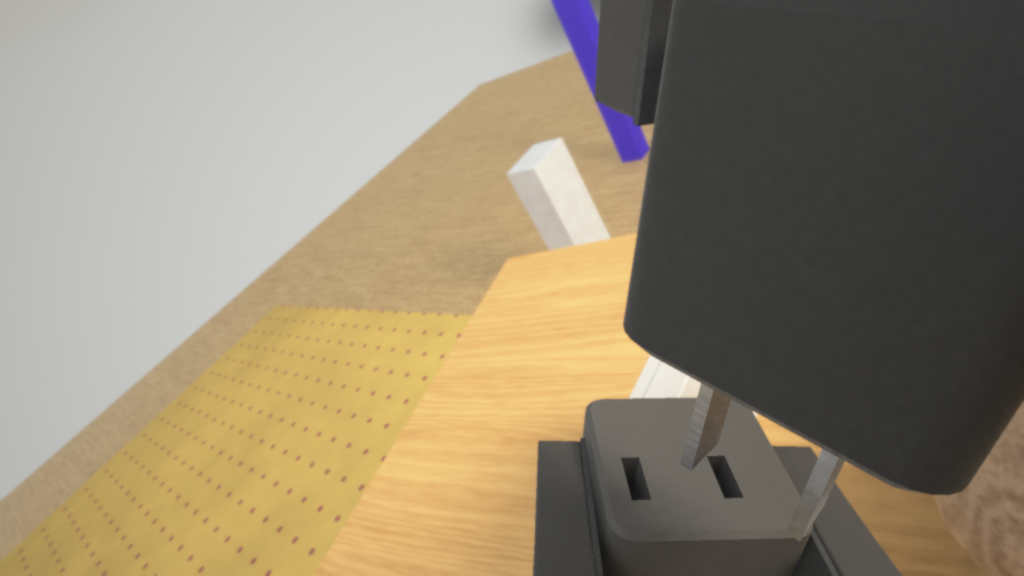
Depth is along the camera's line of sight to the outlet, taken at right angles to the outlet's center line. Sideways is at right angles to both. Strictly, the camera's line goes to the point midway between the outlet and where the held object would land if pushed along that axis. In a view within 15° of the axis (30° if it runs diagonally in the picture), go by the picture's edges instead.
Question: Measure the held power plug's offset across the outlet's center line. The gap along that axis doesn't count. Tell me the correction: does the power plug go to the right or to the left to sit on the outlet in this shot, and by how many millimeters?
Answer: To the left, 8.0 millimeters
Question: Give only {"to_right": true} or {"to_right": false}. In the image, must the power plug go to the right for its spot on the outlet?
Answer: {"to_right": false}
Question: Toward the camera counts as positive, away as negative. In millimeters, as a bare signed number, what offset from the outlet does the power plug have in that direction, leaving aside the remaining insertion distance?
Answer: 8.0
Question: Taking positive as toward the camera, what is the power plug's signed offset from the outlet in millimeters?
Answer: +8.0 mm
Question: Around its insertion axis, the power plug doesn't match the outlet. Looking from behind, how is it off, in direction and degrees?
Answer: Clockwise by 48°
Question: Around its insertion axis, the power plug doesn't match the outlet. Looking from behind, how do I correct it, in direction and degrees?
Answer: Counter-clockwise by 48°
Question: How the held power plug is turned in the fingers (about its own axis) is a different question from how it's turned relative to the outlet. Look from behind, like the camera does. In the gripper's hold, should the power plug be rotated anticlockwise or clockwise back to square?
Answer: It should be rotated clockwise by 17 degrees.
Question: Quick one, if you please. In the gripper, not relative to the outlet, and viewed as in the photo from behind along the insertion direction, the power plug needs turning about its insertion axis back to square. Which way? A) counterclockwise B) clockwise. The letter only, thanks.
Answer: B
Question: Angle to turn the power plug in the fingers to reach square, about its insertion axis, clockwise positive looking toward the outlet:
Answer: +17°
